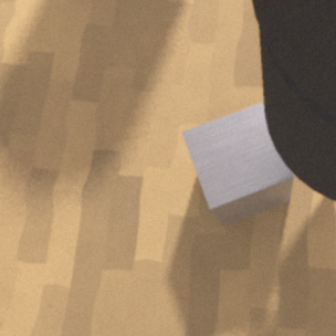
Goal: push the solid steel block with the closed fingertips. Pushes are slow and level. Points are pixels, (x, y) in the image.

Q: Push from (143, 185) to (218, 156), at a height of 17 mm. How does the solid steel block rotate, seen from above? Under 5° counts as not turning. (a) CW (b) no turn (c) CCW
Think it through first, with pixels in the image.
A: In the image, it goes mostly right.
The center of mass is at (241, 169).
The push's line passes above the center of mass.
Pushing right, above the center of mass, turns it clockwise.
Answer: a
